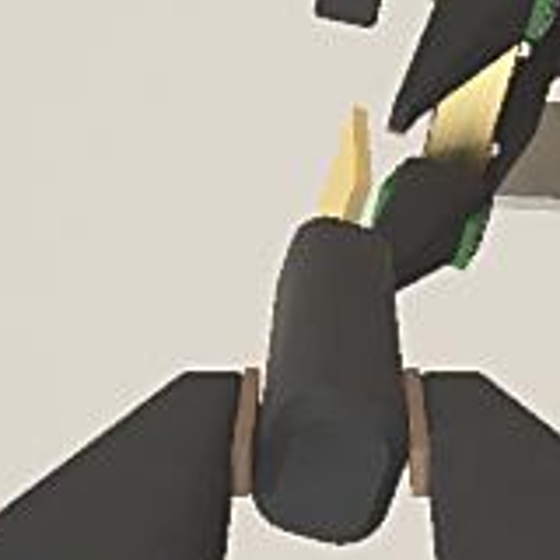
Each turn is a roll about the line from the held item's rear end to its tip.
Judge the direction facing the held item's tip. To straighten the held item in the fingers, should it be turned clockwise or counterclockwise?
clockwise
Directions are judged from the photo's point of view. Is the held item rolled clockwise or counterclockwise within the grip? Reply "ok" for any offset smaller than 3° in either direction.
clockwise
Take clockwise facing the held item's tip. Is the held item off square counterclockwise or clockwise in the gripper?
counterclockwise
